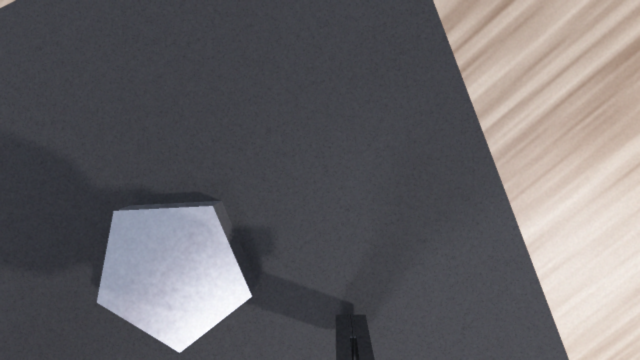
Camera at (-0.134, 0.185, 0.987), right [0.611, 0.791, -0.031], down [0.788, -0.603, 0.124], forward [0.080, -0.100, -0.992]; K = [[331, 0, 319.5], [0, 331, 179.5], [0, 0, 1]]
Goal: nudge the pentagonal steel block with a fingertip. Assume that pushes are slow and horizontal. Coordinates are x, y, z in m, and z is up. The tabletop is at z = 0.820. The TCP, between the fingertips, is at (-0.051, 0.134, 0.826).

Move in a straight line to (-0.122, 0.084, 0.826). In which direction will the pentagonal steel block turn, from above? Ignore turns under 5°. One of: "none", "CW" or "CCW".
none

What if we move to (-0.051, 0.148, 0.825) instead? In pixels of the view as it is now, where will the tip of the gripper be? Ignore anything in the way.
(372, 310)

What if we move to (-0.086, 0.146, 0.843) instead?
(325, 275)
